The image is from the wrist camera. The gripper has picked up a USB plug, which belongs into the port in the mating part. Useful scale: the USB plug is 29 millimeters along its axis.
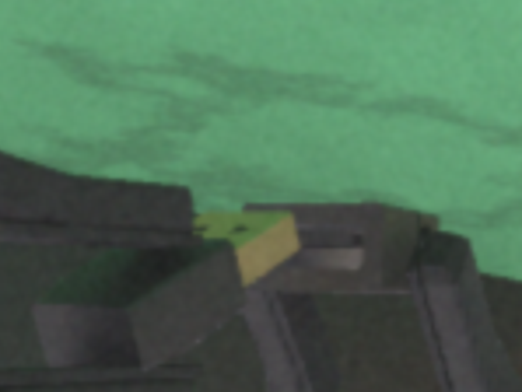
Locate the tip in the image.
[253, 229]
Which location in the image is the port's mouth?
[311, 246]
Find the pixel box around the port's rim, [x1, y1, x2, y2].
[261, 223, 362, 268]
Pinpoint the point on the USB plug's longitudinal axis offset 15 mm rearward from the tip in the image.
[173, 281]
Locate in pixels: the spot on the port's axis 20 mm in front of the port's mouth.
[243, 238]
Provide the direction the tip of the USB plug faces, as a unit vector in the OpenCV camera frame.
[0.48, -0.39, 0.78]
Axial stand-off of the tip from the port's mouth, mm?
10.7 mm
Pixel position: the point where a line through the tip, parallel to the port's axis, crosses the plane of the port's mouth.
[289, 234]
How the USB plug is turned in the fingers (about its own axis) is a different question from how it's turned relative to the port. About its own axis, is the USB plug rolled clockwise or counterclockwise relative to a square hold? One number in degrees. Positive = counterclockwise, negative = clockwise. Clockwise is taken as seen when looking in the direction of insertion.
-3
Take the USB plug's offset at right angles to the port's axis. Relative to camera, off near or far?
Far
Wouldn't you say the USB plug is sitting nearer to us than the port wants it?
No
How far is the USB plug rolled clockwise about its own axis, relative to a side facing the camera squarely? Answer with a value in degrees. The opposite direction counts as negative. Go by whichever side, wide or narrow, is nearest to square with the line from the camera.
27
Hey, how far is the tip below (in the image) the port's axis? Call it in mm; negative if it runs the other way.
-1.1
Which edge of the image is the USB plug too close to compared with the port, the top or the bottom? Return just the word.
top
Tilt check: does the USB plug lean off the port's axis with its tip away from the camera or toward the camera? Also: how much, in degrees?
11° toward
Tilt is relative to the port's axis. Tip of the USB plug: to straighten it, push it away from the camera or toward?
Away
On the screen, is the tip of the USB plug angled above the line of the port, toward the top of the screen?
Yes
